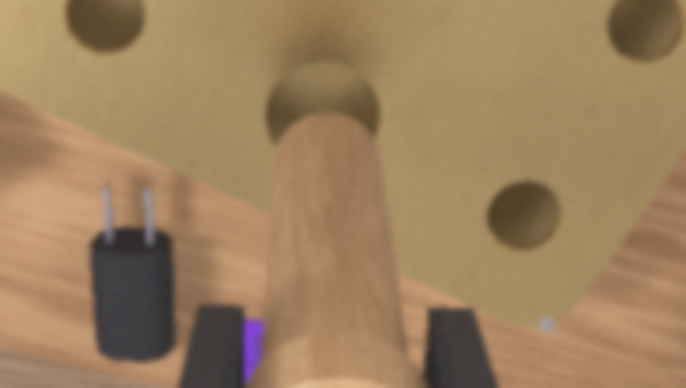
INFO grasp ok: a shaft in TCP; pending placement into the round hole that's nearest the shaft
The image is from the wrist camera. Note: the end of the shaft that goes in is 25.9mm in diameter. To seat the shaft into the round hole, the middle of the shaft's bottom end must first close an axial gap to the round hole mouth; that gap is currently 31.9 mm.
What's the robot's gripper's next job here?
It's lined up and straight, so push it straight in.

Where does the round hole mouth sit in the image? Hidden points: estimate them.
(322, 116)

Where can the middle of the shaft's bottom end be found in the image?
(327, 159)

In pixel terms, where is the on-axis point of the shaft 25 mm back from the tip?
(328, 202)

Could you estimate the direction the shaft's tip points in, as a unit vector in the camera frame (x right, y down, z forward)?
[0.03, -0.48, 0.87]

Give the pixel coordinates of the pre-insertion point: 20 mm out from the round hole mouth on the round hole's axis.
(324, 144)

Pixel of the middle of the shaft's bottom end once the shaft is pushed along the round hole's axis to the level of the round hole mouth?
(325, 113)

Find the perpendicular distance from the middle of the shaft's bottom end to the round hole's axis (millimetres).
1.1
